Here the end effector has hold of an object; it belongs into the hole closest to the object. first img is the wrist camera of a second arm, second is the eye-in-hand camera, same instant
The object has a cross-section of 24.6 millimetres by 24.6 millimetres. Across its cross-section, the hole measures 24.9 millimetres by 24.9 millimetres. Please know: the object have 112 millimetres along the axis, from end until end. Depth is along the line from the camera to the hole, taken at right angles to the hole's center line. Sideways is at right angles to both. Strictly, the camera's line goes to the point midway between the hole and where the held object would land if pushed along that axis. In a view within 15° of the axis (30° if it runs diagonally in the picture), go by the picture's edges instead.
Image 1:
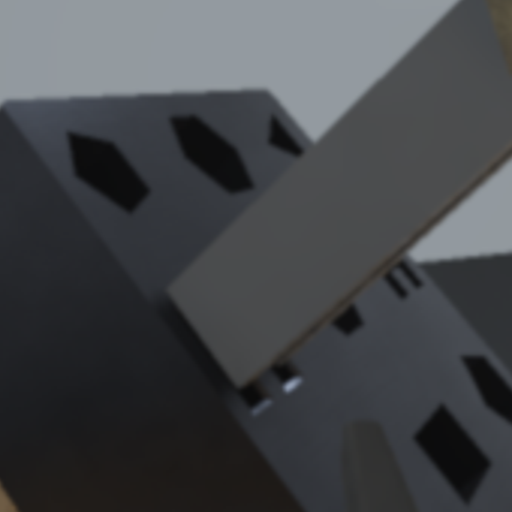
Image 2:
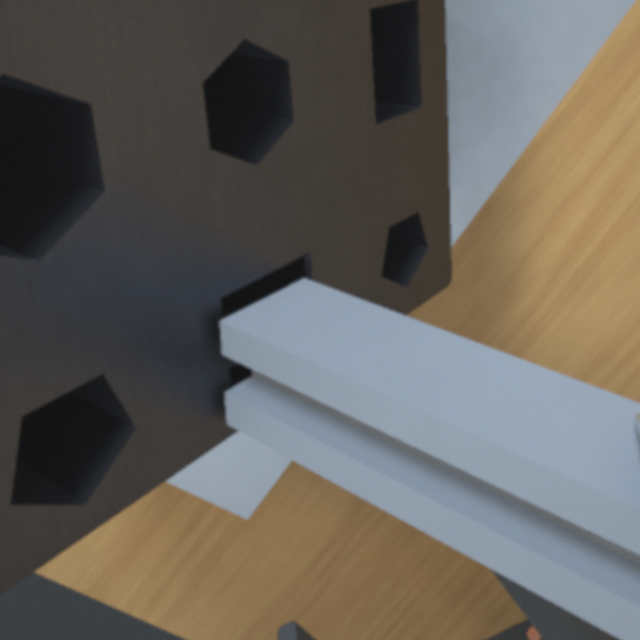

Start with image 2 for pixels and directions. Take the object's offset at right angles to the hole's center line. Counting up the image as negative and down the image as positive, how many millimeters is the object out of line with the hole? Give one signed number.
+4.7 mm
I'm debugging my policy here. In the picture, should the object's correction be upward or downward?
Upward
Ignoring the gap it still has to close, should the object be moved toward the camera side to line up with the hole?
No
